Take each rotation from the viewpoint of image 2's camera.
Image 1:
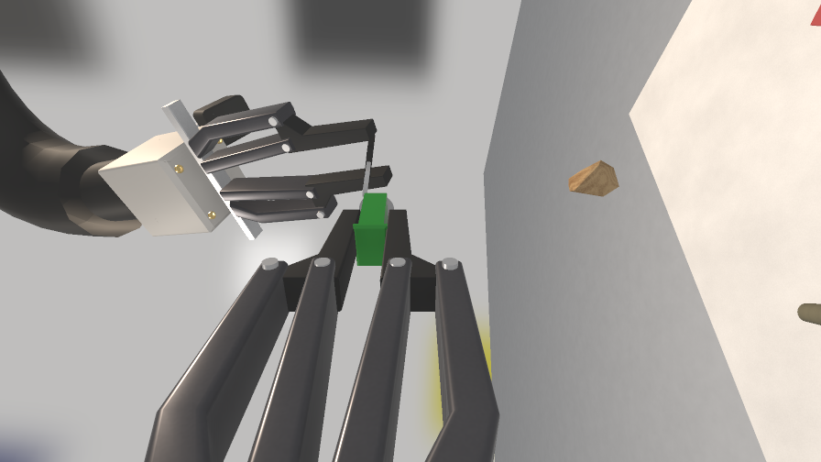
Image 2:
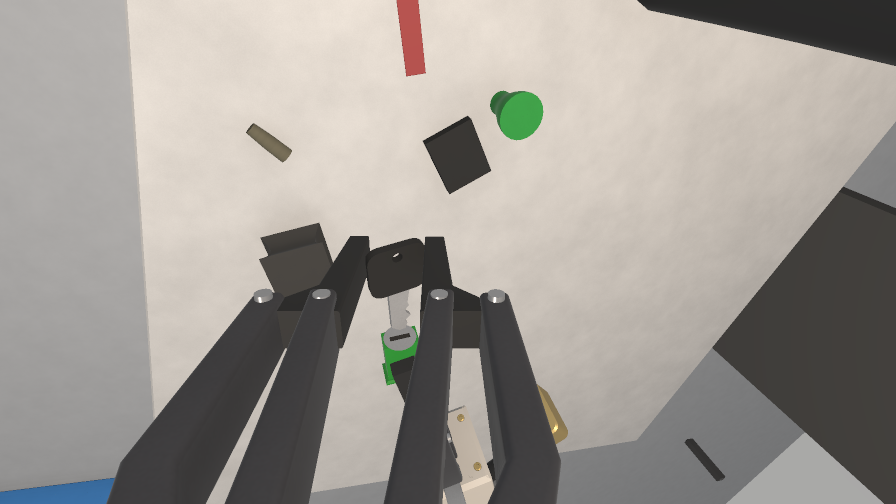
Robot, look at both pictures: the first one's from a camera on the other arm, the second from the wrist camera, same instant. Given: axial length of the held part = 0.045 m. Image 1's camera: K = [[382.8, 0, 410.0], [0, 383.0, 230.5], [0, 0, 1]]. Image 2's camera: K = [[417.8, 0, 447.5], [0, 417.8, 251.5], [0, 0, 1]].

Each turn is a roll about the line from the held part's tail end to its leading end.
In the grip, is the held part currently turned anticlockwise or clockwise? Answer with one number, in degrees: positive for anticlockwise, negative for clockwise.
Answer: 25.1
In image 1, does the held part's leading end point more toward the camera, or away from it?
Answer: Toward
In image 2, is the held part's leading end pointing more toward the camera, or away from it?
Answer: Away
